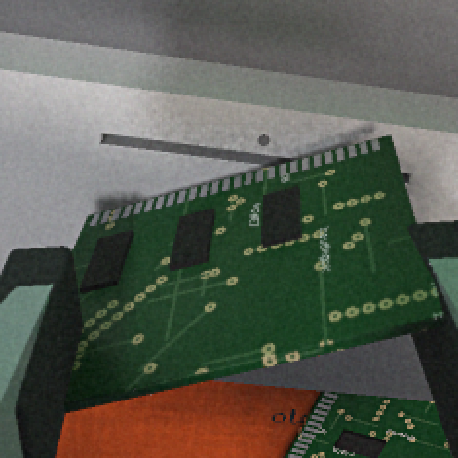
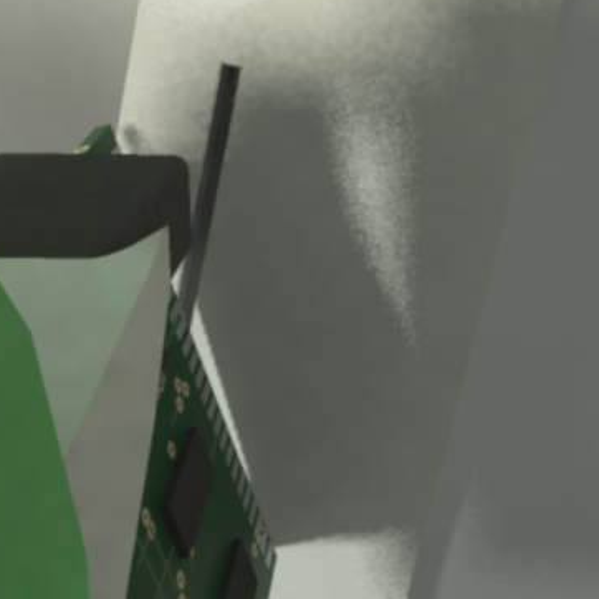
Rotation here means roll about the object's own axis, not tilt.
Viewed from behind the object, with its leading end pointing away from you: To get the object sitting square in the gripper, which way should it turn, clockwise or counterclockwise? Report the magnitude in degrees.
Clockwise, 15.9°

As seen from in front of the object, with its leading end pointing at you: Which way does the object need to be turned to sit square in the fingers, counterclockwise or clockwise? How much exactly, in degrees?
Counterclockwise, 15.9°
